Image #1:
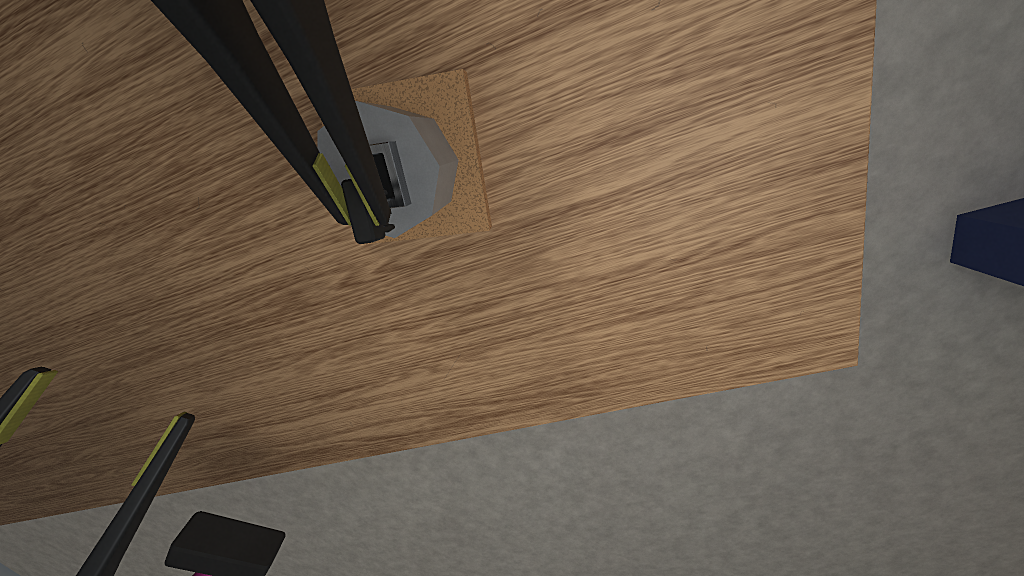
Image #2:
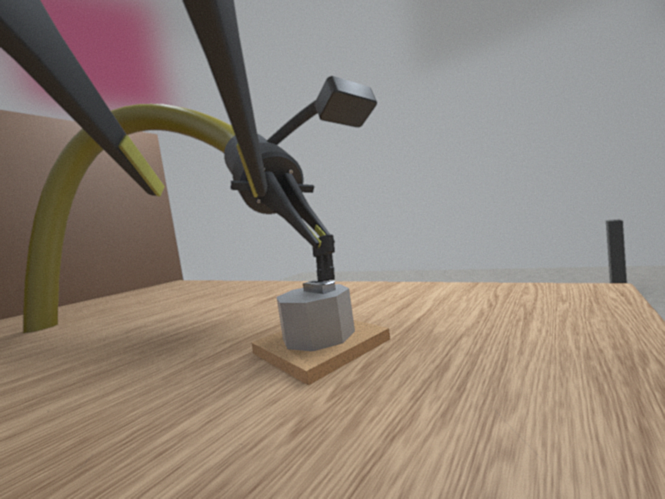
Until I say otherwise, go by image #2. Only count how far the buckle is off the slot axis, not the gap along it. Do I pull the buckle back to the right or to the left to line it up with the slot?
left

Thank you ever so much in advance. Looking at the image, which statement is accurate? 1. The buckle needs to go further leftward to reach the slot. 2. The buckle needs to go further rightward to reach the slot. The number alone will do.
1

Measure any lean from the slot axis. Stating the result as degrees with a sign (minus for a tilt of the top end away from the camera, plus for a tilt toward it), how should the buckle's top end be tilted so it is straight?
+14°

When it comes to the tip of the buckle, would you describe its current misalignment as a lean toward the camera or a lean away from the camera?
Toward

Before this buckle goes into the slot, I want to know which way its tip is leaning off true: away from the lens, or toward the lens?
Toward the lens

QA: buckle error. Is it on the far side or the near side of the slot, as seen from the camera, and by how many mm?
Near side, 13.6 mm

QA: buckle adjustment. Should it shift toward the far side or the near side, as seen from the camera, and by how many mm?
Far side, 13.6 mm

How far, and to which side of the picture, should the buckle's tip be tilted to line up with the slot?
3° to the right

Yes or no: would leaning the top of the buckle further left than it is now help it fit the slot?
yes

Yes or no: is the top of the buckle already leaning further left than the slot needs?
no
